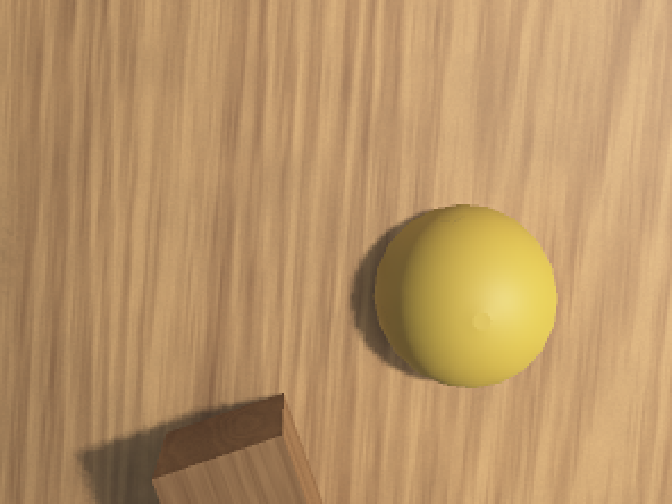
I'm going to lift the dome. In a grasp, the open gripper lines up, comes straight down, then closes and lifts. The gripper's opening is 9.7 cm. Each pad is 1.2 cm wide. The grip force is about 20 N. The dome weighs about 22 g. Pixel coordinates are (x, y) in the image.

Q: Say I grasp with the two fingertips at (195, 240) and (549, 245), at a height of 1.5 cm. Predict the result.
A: A finger catches its edge, and pushes it aside.
